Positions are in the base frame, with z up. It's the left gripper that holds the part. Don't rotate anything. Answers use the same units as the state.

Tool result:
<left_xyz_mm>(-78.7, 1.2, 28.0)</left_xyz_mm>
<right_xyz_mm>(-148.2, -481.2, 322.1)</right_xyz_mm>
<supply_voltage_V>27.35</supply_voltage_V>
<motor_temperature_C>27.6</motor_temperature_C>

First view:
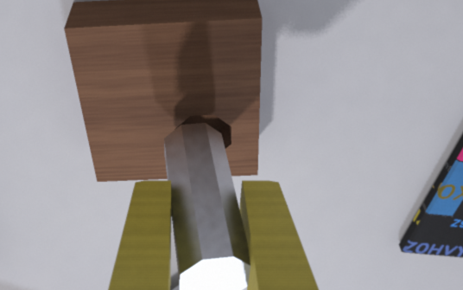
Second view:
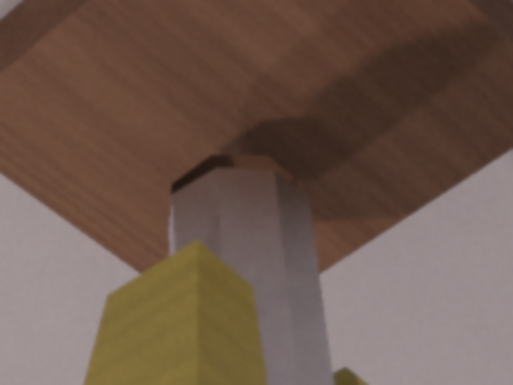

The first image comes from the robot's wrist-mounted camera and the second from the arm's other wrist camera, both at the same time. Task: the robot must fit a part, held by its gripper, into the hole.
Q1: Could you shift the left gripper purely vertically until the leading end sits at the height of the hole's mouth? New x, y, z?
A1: (-78.7, 1.2, 23.5)
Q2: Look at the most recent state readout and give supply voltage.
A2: 27.35 V
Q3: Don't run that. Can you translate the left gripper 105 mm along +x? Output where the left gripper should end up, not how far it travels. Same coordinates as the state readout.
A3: (26.3, 1.2, 28.0)
